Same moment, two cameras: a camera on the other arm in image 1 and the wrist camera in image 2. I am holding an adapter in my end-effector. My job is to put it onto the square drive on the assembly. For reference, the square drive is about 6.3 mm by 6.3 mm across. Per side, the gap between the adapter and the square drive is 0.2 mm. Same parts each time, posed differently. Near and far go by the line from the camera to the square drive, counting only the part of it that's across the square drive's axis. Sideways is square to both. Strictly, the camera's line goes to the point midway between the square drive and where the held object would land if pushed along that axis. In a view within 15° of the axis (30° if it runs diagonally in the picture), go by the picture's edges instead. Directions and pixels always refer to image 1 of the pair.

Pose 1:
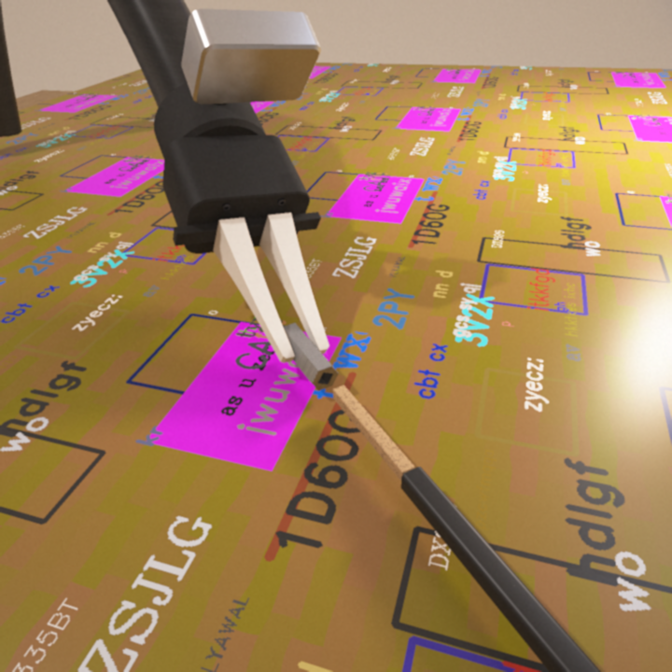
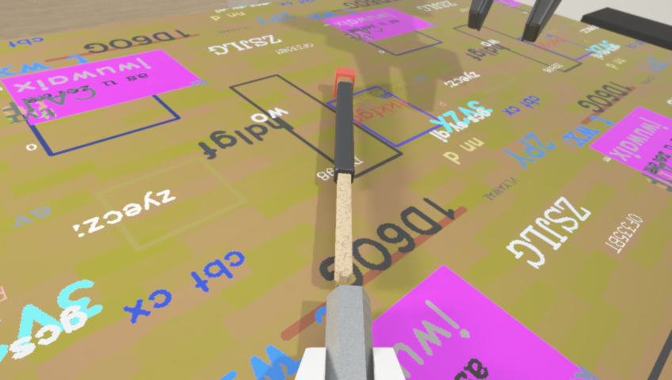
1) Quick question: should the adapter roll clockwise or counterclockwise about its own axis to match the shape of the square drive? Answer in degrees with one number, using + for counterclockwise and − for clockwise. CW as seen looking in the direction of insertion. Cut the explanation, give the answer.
-31

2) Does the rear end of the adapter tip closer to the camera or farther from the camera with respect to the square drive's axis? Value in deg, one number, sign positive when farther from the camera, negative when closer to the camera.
-1
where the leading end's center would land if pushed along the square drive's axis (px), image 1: (334, 388)
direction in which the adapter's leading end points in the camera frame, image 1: [0.48, 0.51, -0.71]
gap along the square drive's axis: 0.9 cm

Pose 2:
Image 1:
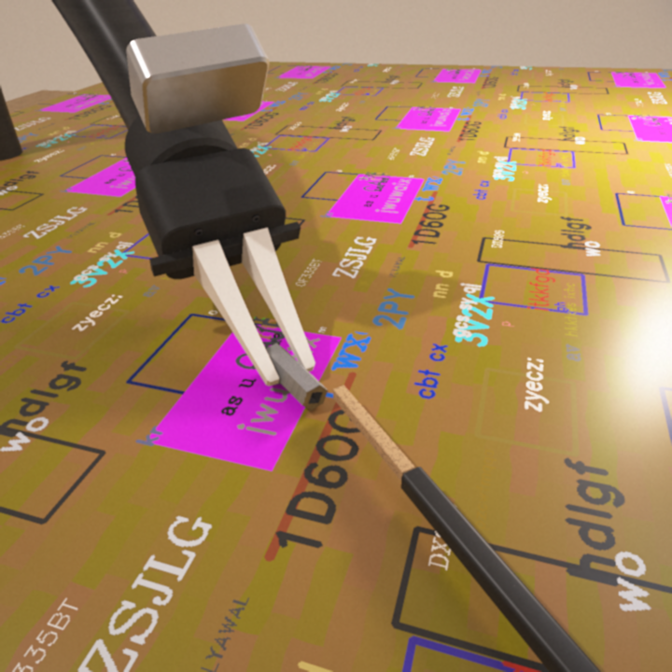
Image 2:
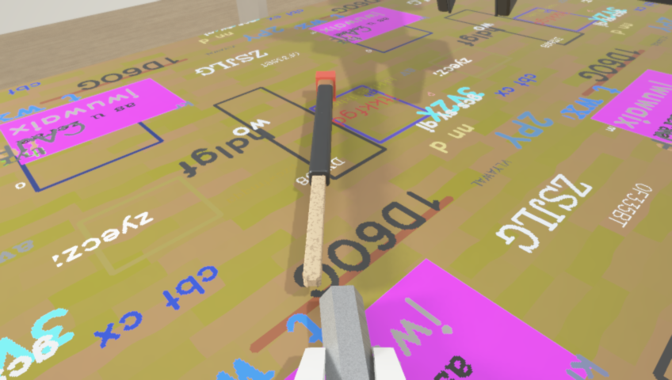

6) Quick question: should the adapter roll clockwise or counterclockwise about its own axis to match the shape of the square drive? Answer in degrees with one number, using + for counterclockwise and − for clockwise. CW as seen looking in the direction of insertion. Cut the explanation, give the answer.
-24
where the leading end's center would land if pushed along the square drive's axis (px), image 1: (318, 402)
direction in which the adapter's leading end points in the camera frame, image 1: [0.57, 0.46, -0.68]
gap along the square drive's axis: 0.4 cm

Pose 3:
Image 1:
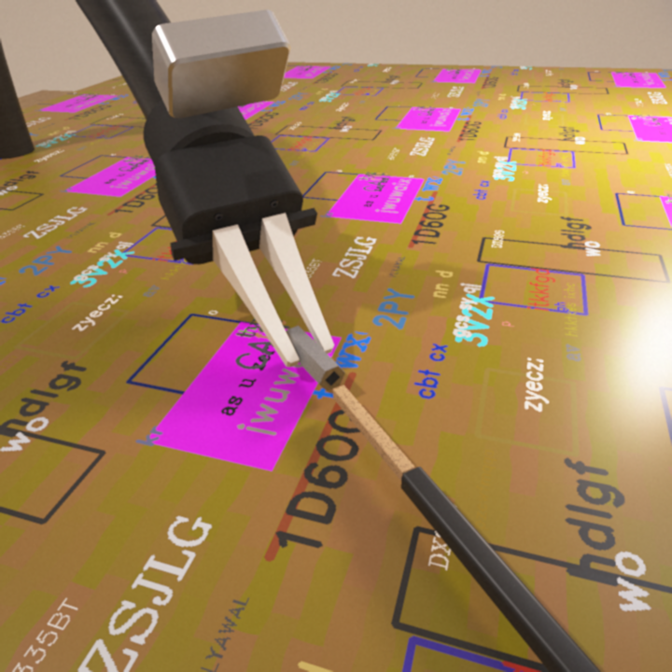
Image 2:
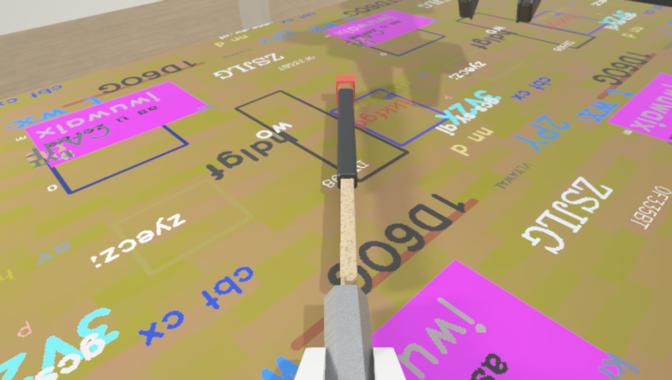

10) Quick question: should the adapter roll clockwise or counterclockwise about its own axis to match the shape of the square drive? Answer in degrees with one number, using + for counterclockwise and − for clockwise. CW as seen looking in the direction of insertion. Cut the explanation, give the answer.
31
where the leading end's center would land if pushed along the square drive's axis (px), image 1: (339, 386)
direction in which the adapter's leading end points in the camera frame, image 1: [0.51, 0.47, -0.72]
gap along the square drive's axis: 0.7 cm

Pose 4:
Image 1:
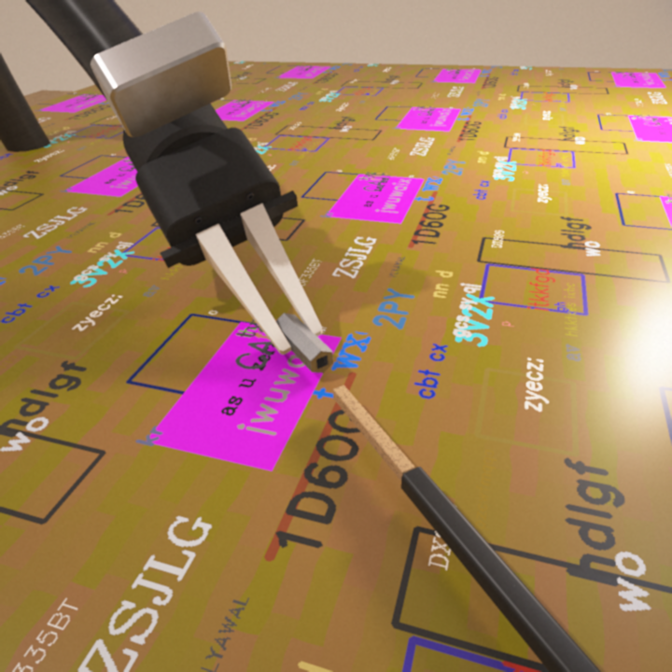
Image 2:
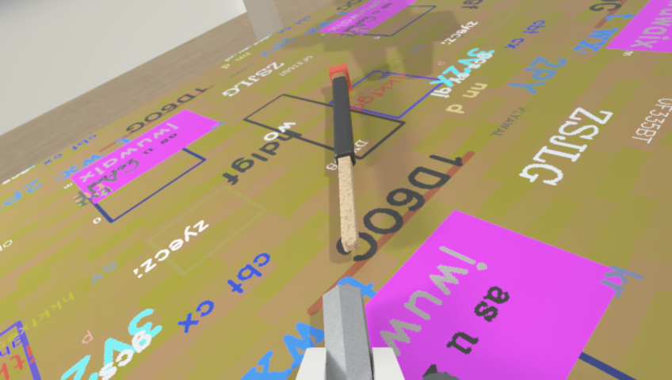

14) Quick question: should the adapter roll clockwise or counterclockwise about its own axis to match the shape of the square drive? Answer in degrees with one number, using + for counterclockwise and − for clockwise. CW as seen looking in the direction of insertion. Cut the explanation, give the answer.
2
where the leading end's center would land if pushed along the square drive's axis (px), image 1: (344, 387)
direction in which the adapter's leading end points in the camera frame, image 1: [0.52, 0.48, -0.71]
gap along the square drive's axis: 2.4 cm

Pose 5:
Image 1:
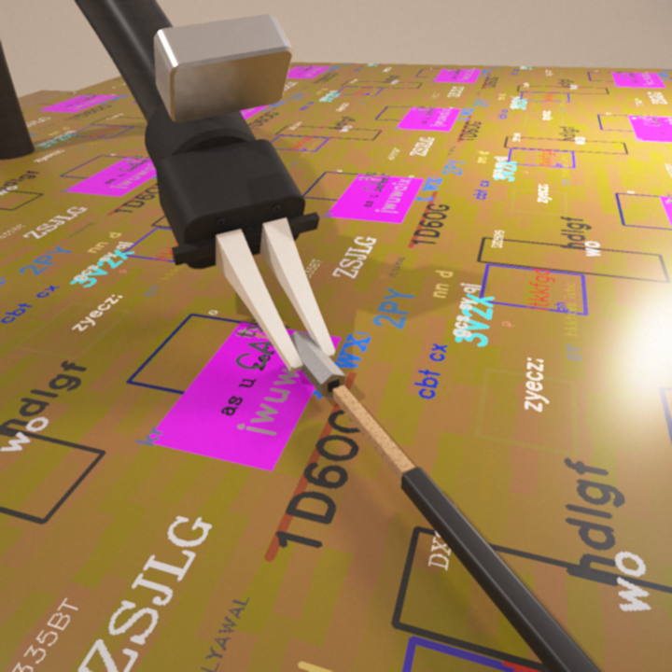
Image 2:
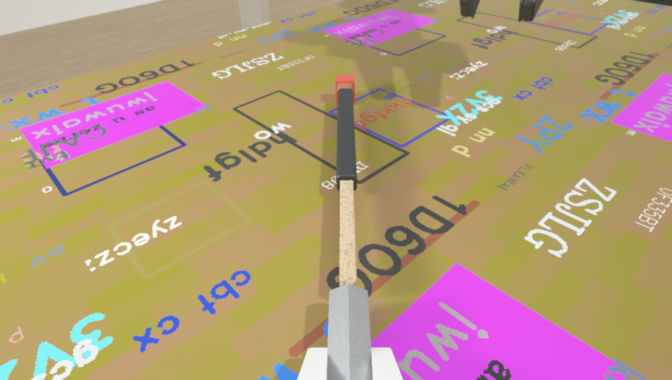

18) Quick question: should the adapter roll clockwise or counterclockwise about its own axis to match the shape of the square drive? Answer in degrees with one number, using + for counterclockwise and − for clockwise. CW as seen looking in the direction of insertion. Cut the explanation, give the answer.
0

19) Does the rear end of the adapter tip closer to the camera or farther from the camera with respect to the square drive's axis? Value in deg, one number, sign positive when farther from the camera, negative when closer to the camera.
0
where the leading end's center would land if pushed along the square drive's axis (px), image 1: (337, 390)
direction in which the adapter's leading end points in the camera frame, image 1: [0.48, 0.50, -0.73]
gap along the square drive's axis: 0.4 cm

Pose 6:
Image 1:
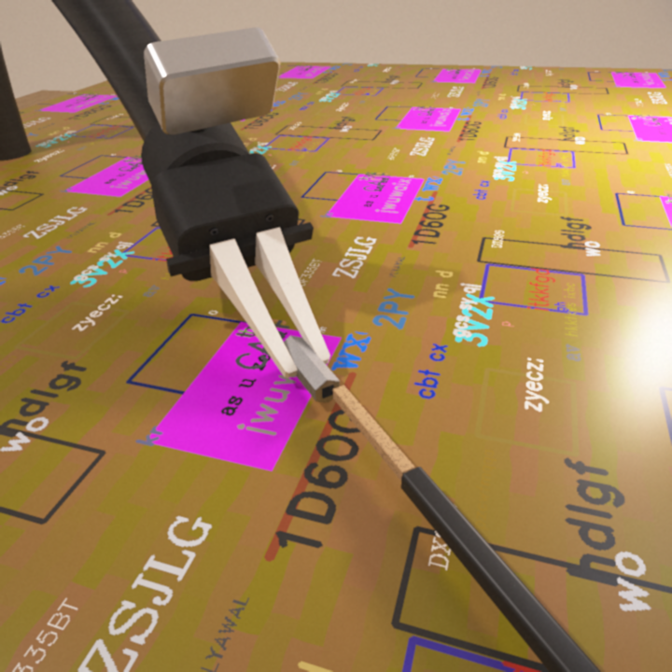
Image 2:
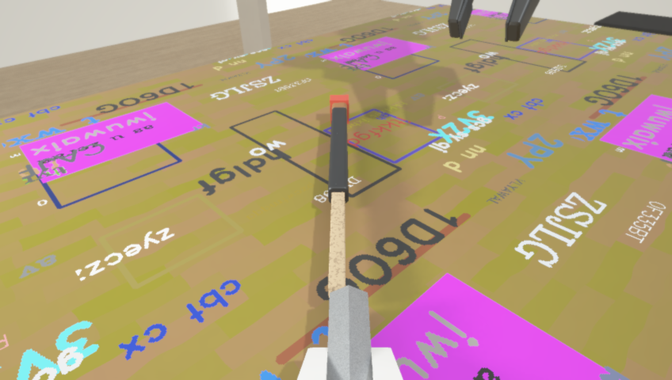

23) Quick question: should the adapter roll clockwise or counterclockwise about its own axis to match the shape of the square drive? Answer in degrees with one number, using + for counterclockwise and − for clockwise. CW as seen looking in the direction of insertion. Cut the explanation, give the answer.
0
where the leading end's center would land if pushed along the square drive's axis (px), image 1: (329, 393)
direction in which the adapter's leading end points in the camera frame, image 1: [0.47, 0.50, -0.73]
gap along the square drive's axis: 0.2 cm
